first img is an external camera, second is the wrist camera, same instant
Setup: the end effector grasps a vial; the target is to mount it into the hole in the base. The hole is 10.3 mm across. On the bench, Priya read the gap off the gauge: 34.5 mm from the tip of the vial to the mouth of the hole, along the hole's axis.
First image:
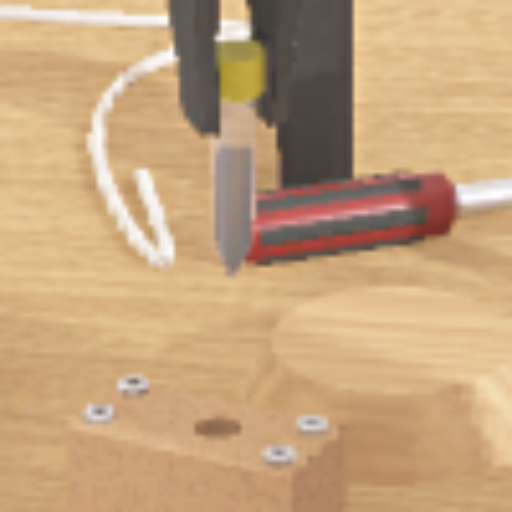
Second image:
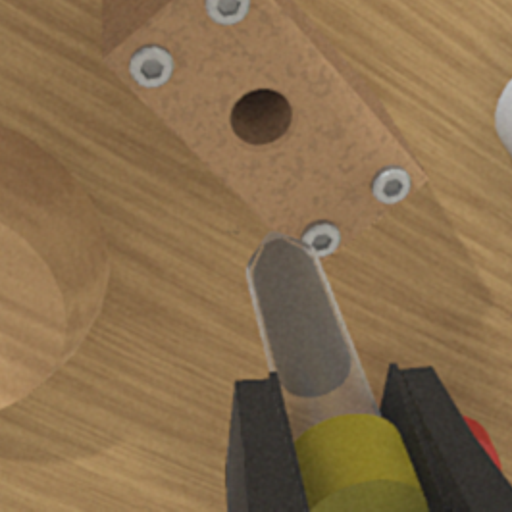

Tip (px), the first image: (232, 275)
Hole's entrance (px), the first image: (218, 425)
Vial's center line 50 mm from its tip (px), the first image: (237, 56)
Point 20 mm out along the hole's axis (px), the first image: (216, 341)
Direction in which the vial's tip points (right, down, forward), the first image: [-0.01, 0.79, 0.61]
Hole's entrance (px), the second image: (262, 119)
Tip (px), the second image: (272, 238)
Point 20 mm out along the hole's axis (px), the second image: (283, 180)
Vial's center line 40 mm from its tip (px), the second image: (337, 440)
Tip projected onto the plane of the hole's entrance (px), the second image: (238, 121)
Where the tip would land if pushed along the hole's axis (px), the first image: (234, 421)
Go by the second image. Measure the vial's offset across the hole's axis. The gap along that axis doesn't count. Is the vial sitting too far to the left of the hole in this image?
Yes
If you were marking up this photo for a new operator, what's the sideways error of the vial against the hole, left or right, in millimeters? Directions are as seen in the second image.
Left, 3.7 mm
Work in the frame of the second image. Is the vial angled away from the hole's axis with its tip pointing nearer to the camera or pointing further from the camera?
Further
